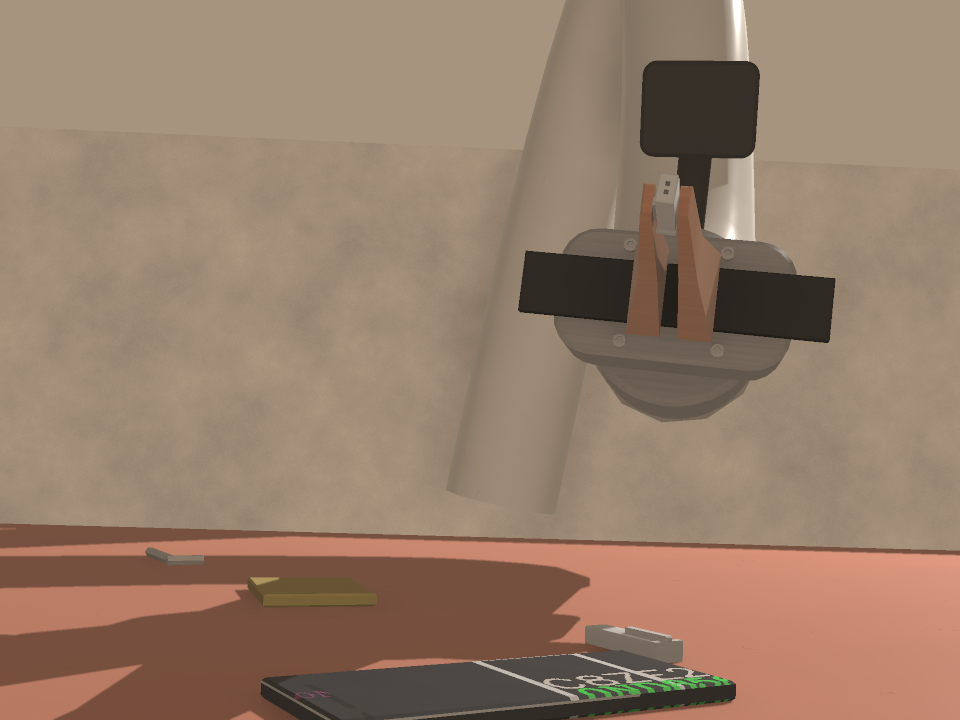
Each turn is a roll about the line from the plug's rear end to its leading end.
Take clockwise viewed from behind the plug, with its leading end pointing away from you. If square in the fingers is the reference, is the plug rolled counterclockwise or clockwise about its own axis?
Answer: counterclockwise
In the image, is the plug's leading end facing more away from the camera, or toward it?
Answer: toward
